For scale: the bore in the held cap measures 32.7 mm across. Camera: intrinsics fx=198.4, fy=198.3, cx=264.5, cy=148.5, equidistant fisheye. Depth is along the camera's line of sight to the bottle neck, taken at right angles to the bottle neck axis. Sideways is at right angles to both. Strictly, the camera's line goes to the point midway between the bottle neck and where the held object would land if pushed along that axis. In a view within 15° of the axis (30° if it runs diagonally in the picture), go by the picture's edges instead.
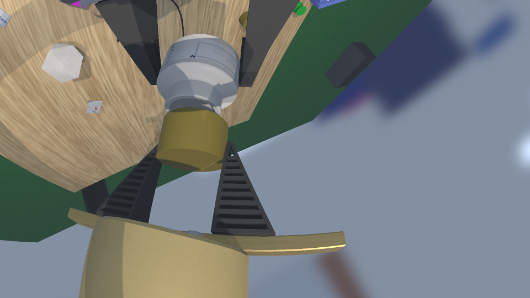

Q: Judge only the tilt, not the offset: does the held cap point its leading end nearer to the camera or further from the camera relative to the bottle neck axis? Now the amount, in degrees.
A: 2.2° further
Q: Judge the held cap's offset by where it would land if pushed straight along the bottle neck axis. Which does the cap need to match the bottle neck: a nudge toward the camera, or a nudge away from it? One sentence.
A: It needs a nudge toward the camera.
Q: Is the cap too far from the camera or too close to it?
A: Too far from the camera, by 2.1 mm.
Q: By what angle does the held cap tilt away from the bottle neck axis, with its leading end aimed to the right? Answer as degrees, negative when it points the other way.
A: 0.2
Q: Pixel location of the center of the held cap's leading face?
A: (195, 125)
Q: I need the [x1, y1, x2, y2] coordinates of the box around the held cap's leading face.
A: [163, 107, 228, 139]
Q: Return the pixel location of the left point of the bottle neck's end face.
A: (165, 107)
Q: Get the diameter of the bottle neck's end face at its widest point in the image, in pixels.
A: 54
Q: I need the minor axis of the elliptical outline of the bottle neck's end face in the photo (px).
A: 27
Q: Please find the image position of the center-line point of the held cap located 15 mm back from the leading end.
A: (192, 151)
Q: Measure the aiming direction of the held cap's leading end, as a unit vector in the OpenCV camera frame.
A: [-0.02, -0.93, 0.38]
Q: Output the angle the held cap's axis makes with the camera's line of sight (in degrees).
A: 62.4
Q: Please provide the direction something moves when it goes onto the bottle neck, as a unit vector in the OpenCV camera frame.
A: [-0.01, -0.94, 0.34]
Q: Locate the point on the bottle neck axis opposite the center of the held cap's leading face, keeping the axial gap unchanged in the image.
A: (190, 123)
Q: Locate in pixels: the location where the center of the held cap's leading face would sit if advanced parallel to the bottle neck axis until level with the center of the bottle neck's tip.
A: (197, 114)
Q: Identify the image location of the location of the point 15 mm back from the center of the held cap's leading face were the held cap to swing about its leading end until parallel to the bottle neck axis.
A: (192, 151)
